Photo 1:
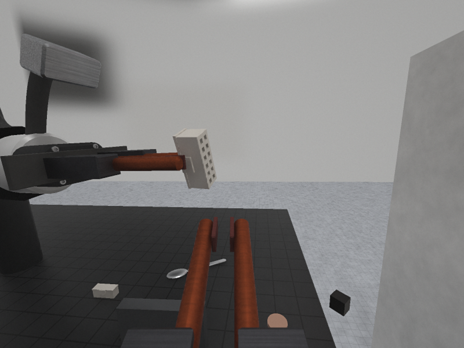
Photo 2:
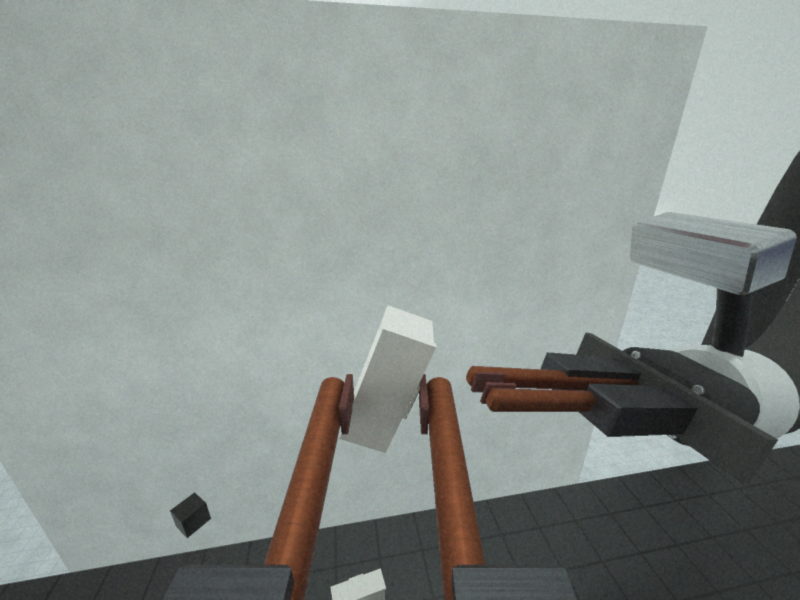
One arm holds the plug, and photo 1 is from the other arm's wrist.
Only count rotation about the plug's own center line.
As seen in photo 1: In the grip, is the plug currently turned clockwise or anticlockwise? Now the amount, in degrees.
Anticlockwise, 20°
